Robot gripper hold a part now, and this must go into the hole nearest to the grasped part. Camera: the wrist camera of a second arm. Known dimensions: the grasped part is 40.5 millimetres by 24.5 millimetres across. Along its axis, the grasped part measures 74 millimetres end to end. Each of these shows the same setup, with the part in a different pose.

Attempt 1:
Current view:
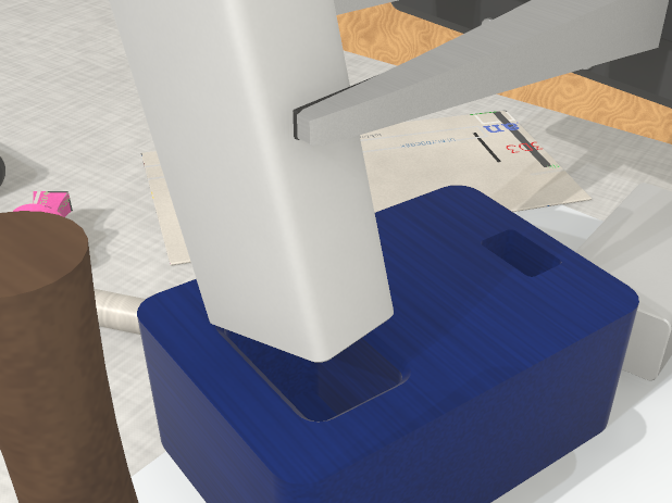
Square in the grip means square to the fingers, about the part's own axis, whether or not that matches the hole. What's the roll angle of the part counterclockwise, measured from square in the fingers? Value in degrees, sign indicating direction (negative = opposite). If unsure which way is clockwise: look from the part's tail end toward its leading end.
0

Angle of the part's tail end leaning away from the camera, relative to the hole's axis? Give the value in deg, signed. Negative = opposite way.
11

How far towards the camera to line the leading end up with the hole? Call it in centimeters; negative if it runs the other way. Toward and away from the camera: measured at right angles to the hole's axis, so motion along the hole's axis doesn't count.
-0.13
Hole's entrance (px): (311, 346)
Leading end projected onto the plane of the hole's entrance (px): (301, 350)

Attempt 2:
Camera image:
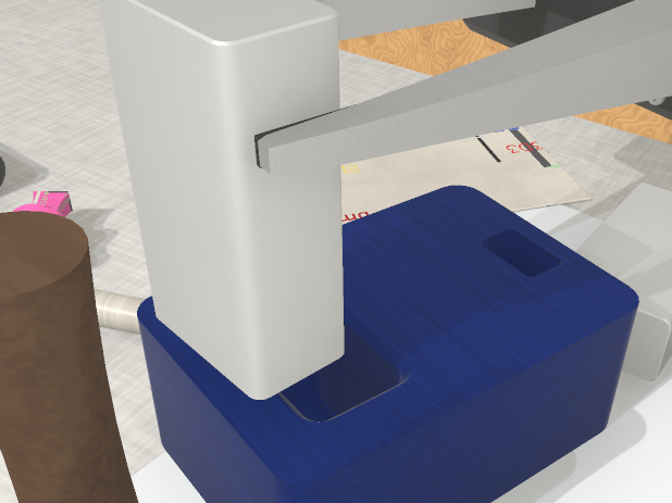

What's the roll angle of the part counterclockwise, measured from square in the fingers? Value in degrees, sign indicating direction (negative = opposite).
5

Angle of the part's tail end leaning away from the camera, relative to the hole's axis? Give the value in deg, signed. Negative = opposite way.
1

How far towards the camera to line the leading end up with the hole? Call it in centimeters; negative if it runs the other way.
-0.69
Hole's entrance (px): (311, 346)
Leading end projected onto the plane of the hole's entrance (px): (251, 369)

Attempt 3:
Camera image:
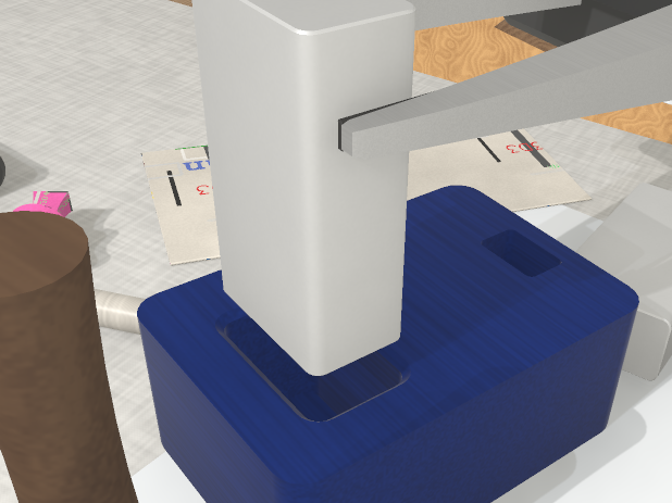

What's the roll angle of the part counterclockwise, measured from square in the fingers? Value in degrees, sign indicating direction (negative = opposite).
0

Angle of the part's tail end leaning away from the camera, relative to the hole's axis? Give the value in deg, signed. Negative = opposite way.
0

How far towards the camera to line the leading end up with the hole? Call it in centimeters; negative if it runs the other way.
0.00
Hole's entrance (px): (311, 346)
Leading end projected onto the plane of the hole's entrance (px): (311, 346)

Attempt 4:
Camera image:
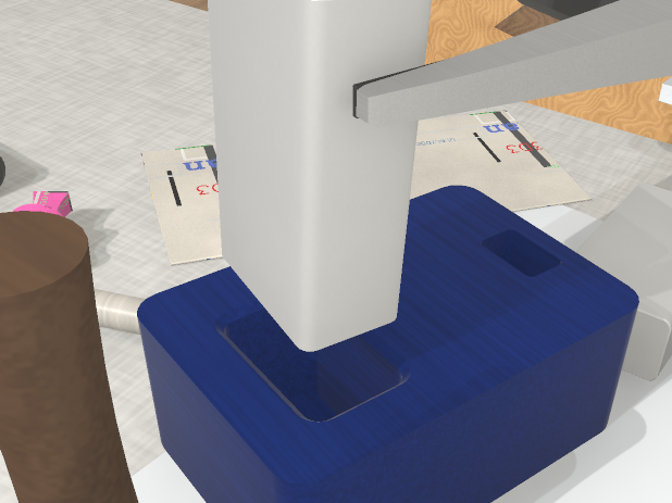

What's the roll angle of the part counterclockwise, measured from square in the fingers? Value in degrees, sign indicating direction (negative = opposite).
-4

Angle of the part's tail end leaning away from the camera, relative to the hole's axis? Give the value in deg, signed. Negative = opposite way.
-2

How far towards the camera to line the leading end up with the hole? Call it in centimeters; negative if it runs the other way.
0.05
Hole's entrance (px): (311, 346)
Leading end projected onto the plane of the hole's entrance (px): (309, 344)

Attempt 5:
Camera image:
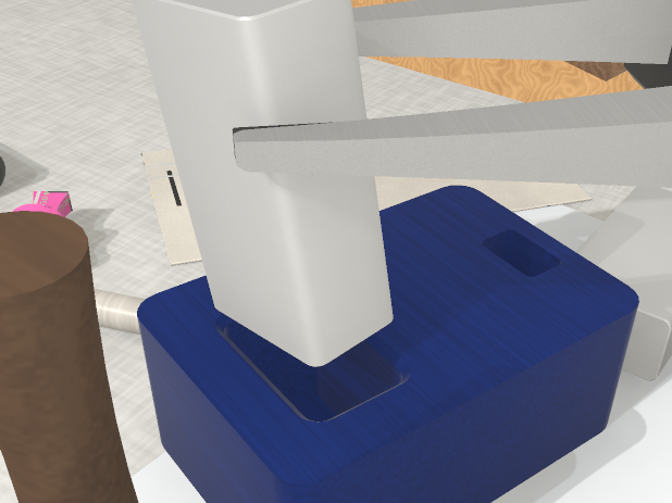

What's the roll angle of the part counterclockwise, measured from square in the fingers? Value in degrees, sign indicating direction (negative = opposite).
32

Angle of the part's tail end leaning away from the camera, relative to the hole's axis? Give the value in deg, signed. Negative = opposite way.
4

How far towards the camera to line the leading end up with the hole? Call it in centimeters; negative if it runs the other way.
0.28
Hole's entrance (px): (311, 346)
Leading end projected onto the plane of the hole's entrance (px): (303, 339)

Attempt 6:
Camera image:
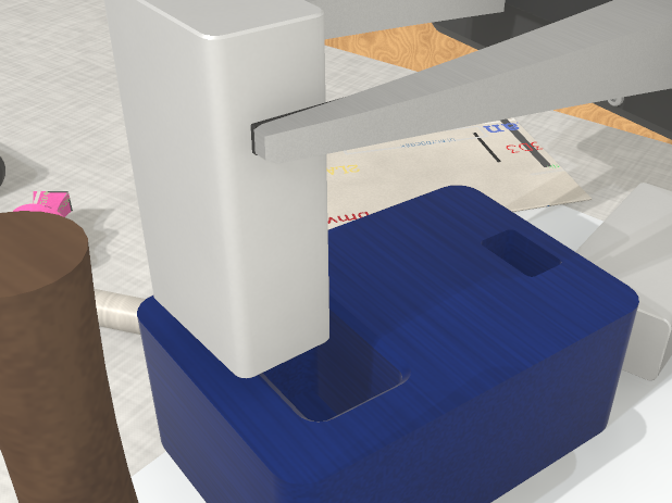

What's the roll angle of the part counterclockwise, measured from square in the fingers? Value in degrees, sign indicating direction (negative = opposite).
0

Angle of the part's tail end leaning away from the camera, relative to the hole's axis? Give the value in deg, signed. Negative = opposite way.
1

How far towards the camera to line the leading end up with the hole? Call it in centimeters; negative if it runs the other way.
0.36
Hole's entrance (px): (311, 346)
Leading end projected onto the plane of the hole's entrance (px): (242, 341)

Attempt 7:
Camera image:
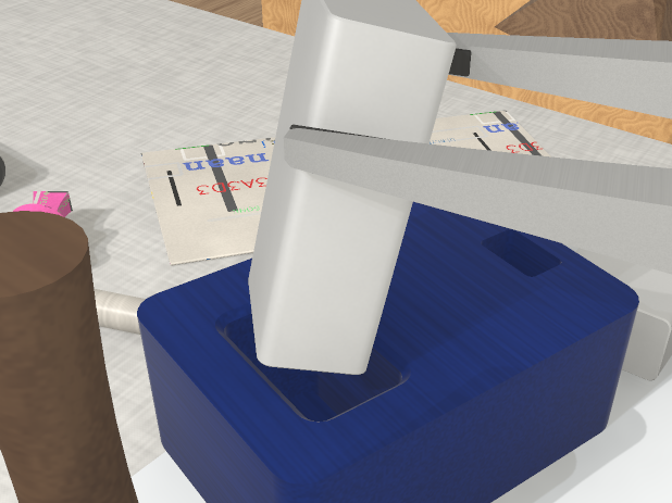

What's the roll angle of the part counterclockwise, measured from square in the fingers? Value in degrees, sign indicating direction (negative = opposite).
23

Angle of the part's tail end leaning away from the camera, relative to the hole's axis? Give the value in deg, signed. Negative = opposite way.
8

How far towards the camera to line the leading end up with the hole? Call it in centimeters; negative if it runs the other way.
0.24
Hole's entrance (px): (311, 346)
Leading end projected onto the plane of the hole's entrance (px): (304, 340)

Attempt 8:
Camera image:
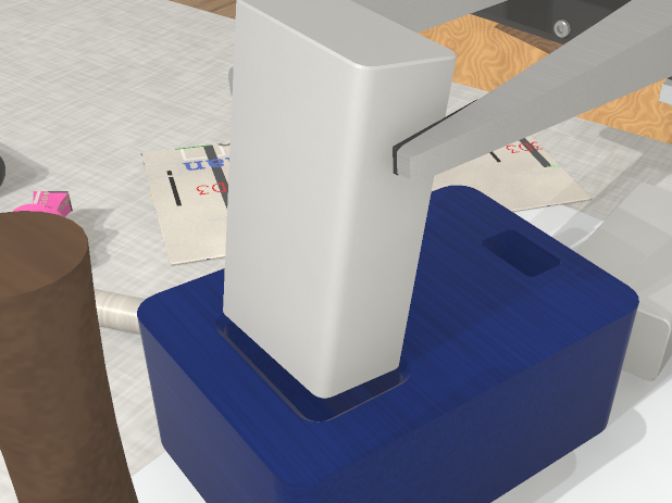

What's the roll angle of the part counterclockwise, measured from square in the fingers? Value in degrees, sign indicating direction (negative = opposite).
-6

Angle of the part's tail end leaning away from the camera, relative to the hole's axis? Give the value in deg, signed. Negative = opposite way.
3

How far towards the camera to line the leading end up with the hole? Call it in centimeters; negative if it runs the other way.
0.06
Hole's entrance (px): (311, 346)
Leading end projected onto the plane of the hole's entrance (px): (309, 344)
